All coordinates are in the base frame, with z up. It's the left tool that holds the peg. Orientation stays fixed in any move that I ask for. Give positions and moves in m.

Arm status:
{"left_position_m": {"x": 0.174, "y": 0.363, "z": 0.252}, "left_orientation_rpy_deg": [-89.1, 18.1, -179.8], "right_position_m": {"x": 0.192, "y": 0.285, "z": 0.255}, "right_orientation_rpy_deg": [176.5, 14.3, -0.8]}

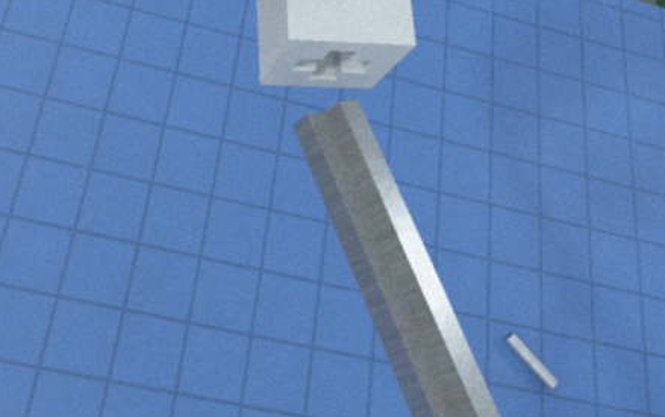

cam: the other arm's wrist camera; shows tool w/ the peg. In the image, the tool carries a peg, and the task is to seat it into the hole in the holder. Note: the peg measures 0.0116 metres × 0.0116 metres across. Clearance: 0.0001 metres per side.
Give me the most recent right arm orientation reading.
[176.5, 14.3, -0.8]
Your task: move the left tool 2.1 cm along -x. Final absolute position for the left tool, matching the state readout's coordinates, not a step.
{"x": 0.153, "y": 0.363, "z": 0.252}
